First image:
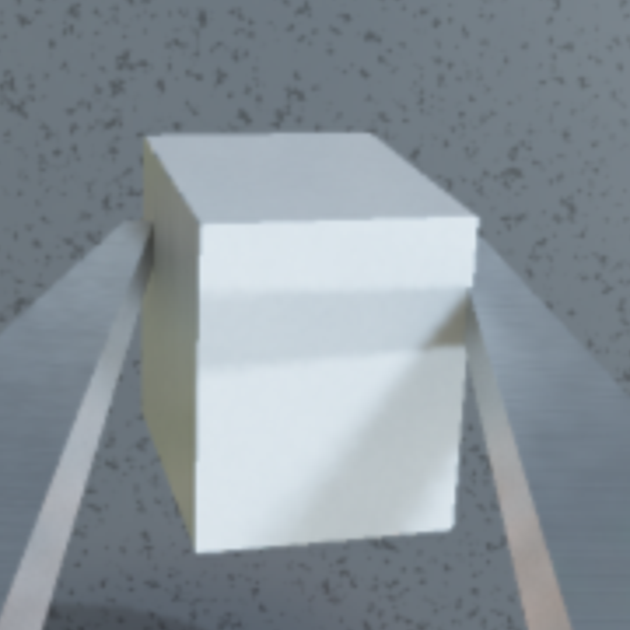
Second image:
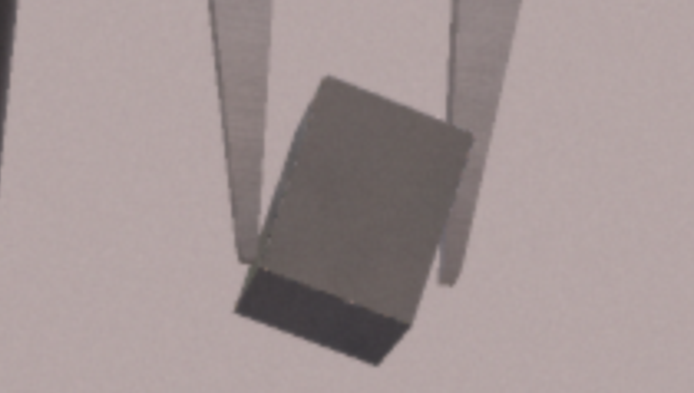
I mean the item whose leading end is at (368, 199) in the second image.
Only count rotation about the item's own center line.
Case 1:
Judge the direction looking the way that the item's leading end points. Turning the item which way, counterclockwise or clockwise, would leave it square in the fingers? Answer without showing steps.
clockwise
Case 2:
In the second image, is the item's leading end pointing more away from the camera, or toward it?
toward
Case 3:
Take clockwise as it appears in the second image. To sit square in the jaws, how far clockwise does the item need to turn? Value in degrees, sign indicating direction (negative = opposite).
-15
